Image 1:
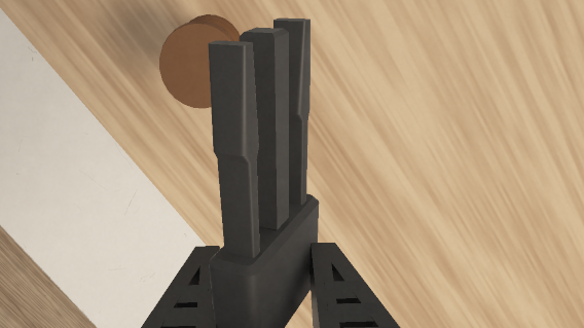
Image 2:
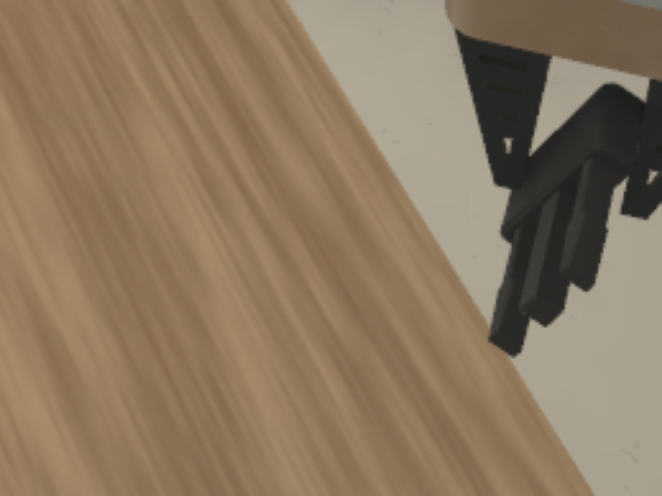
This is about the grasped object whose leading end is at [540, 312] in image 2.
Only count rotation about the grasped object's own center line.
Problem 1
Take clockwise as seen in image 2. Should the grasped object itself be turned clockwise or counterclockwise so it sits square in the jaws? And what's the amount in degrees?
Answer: Counterclockwise, 27°

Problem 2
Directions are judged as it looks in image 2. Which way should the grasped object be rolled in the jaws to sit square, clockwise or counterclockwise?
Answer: Counterclockwise

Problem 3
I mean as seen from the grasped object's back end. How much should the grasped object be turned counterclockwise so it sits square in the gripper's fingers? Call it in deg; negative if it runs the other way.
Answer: -27

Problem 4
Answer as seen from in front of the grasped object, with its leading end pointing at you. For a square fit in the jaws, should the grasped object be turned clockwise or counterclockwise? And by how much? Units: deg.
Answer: Counterclockwise, 27°
